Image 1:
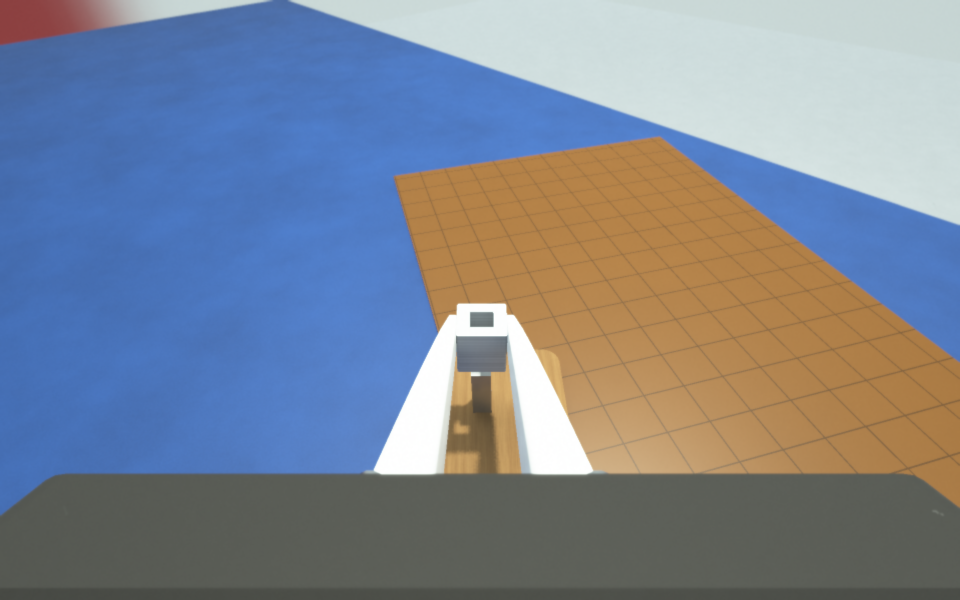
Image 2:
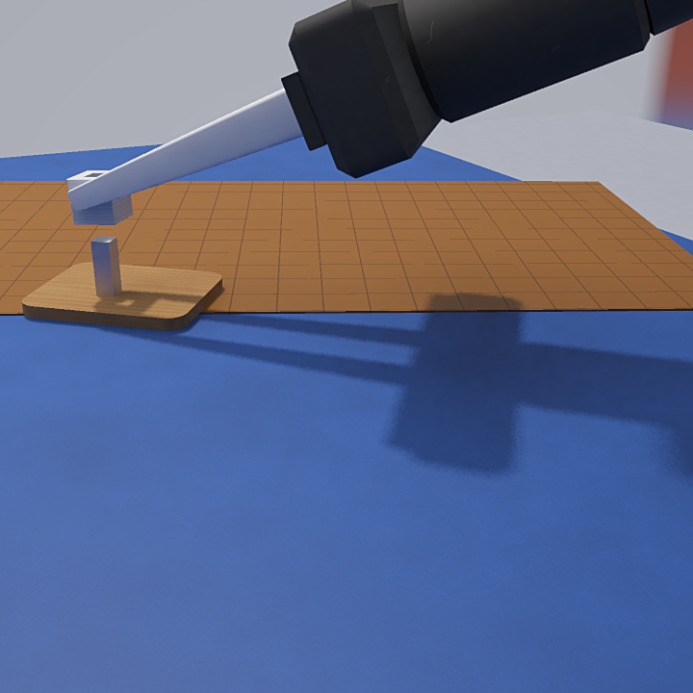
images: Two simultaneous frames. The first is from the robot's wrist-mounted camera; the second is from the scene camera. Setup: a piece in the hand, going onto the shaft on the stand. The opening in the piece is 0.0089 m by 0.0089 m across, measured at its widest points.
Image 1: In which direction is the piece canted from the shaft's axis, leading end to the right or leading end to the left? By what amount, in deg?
2° left
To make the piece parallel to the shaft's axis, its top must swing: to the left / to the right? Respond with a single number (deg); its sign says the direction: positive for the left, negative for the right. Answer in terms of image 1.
2
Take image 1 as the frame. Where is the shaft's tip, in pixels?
(480,368)
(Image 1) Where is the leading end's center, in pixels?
(481,355)
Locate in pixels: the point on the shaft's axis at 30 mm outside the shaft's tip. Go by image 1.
(478,312)
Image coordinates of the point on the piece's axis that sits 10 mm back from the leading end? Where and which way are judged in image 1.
(481,336)
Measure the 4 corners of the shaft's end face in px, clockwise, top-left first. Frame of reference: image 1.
(470,361), (490,360), (490,375), (470,376)
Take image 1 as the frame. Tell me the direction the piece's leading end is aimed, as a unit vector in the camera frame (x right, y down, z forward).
[0.00, 0.79, 0.61]
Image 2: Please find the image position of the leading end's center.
(104,219)
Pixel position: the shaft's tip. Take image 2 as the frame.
(103,239)
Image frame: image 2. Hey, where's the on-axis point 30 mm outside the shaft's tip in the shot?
(96,166)
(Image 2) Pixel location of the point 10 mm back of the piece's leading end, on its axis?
(100,195)
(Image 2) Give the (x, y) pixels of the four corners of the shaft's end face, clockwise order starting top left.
(90,241), (99,235), (117,237), (108,242)
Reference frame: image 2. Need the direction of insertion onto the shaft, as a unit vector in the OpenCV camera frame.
[-0.01, 0.91, 0.41]
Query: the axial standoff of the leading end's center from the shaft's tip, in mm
8.2
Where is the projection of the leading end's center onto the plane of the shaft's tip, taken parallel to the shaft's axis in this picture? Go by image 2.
(106,238)
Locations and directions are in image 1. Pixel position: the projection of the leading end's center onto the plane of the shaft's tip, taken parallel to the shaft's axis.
(482,369)
